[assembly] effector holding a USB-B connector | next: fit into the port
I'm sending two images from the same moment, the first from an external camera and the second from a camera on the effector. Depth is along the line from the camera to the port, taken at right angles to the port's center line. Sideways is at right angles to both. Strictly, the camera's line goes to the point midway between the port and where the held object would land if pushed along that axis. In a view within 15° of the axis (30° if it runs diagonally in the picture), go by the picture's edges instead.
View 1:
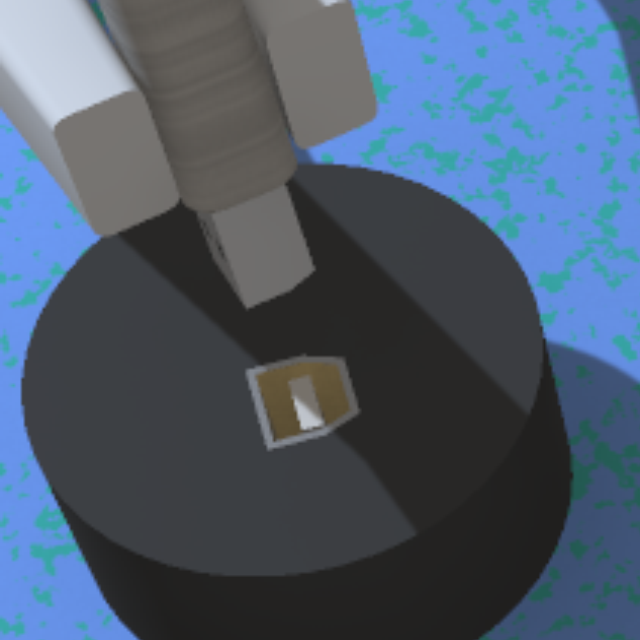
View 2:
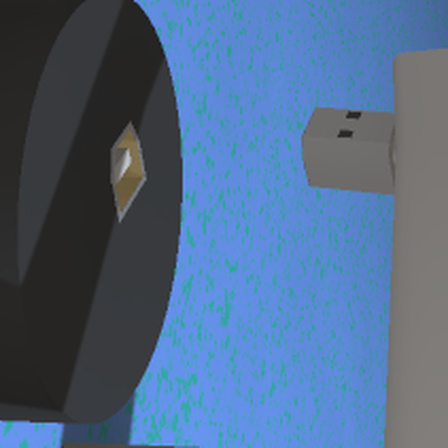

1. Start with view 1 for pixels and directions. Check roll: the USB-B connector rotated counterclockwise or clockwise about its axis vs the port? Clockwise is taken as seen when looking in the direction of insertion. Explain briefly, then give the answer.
Across its leading end, its midline runs from (230, 286) to (304, 255)
Matched to the port, that would run from (228, 280) to (306, 260)
So it's rolled about 12° counterclockwise
=> Counterclockwise

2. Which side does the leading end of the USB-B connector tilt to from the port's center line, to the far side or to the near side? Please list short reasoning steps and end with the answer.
Leading end at (267, 270)
20 mm back along its center line: (206, 99)
If it were straight, that would be at (217, 124)
The difference has a component of 28.8 px to the far side
At about 8.68 px/mm, that's 28.8 / 8.68 = 3.3 mm
Its back end leans asin(3.3 / 20) = 9° that way, so its leading end points to the near side
=> Near side

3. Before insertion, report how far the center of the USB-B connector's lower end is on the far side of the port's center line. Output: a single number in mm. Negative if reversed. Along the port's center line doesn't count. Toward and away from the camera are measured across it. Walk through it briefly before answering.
View 1: leading end at (267, 270), port at (304, 397)
View 2: leading end at (312, 143), port at (127, 167)
Let g be the gap along the axis, d the offset away from view 1's camera, and s the offset to the right in view 1
s ≈ 0.6 mm
In view 1 it looks 12.0 mm out along the axis: 0.62 g + 0.78 d = 12.0
In view 2 it looks 23.7 mm out along the axis: 0.93 g - 0.32 d - 0.2 s = 23.7
Solving: g = 24.3 mm, d = -3.9 mm
=> -3.9
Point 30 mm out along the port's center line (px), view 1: (236, 200)
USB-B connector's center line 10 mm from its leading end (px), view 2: (386, 149)
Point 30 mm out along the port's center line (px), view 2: (352, 164)
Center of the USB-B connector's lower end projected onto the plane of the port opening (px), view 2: (136, 146)
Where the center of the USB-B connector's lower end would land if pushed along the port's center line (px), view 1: (321, 426)
